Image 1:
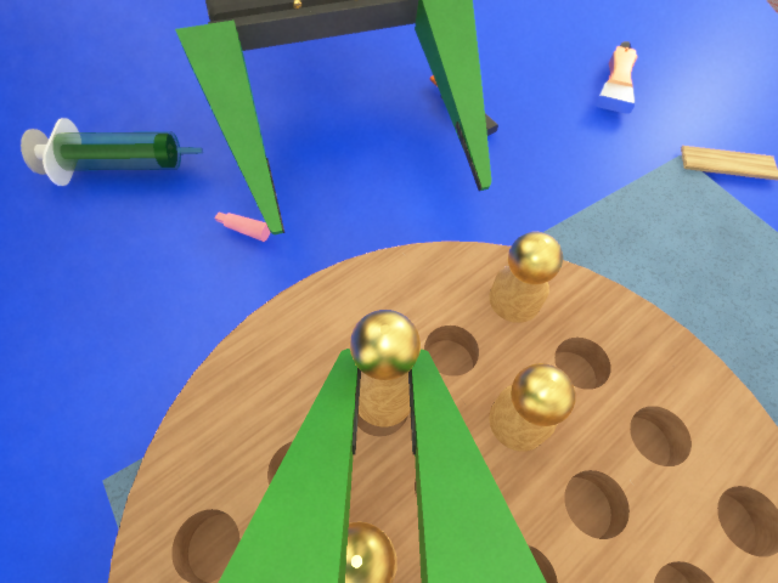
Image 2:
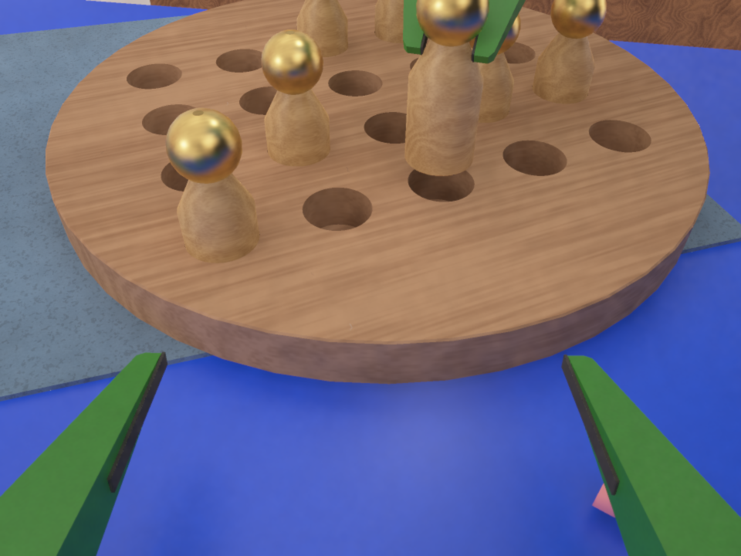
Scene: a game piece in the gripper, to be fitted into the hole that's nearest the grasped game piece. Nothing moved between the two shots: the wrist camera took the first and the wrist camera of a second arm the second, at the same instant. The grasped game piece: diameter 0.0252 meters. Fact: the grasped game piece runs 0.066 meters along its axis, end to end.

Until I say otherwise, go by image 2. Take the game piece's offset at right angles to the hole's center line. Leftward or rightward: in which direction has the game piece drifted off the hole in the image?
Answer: Leftward

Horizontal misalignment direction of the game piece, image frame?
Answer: left

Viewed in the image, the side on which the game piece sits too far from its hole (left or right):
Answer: Left
